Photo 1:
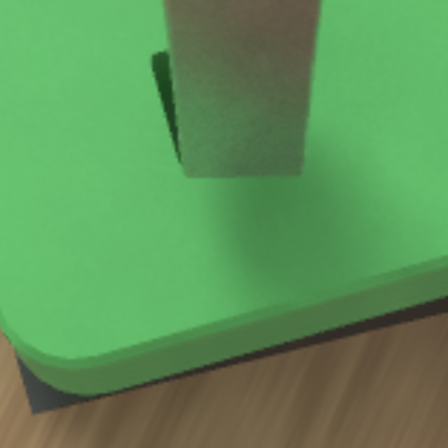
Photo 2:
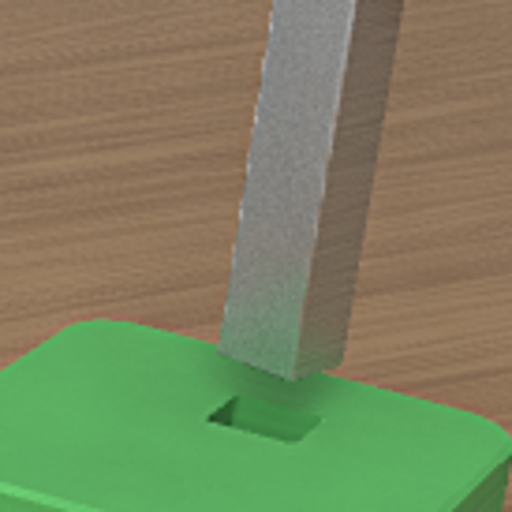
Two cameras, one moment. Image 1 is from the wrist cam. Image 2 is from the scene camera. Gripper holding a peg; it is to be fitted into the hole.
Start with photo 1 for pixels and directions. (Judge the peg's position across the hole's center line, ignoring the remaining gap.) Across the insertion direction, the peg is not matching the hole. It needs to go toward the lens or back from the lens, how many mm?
Back from the lens, 5 mm.
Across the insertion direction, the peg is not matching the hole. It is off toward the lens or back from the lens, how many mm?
Toward the lens, 5 mm.
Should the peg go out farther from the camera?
Yes
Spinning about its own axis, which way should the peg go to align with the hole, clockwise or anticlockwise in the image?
It should go anticlockwise.
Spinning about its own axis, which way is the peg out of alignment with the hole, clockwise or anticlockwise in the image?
It's out clockwise.
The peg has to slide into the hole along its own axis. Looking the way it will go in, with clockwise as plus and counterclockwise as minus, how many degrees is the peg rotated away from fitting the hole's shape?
+15°
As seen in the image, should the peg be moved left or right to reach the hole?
Left
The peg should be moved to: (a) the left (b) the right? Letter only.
a
